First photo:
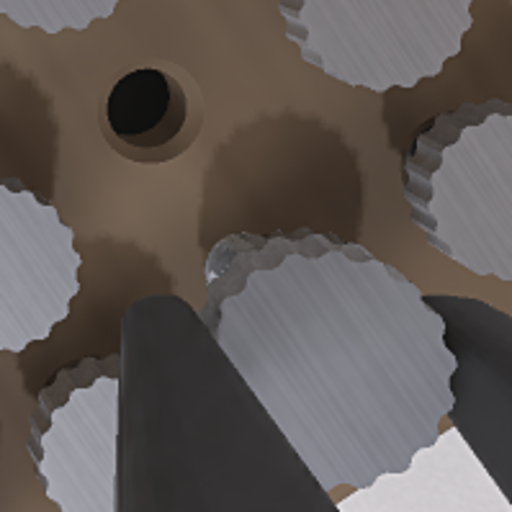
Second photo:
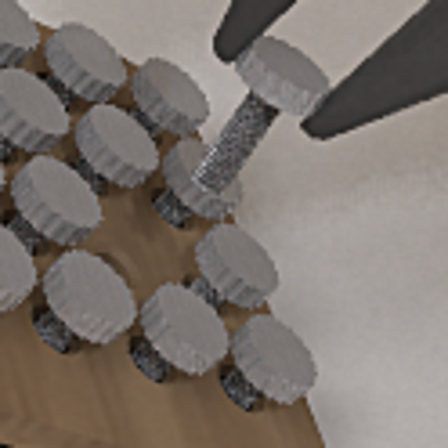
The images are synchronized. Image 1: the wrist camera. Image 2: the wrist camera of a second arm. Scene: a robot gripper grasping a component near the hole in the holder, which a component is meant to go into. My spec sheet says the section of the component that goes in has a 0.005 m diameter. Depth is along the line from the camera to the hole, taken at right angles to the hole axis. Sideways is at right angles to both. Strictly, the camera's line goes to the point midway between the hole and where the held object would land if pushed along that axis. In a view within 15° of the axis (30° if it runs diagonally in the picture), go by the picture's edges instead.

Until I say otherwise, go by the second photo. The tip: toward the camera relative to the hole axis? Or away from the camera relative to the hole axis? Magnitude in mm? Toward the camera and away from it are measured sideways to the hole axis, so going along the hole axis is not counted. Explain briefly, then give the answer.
The second photo: tip at (206, 184), hole at (117, 265)
The first photo: tip at (245, 271), hole at (150, 111)
Let g be the gap along the axis, d the offset away from the second photo's camera, and s the offset downward in the second photo
s ≈ 0.6 mm
In the second photo it looks 15.3 mm out along the axis: 0.88 g + 0.48 d = 15.3
In the first photo it looks 4.7 mm across the axis (down is positive): -0.91 d - 0.42 s = 4.7
Solving: g = 20.4 mm, d = -5.4 mm
Answer: toward, 5.4 mm
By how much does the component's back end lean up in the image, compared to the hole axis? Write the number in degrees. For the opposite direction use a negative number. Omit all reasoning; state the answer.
9
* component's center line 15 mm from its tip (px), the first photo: (305, 343)
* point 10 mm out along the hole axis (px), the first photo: (196, 143)
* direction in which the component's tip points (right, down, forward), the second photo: [-0.51, 0.75, 0.42]
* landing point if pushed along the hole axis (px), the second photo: (106, 283)
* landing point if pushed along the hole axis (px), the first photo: (143, 183)
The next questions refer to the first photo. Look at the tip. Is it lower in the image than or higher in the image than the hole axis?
lower
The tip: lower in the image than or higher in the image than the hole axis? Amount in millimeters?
lower, 5.5 mm
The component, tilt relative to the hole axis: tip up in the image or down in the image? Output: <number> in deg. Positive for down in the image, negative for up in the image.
4
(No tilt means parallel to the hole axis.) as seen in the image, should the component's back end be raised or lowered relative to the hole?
it should be lowered.
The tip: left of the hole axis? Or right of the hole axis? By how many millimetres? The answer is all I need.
left, 0.4 mm
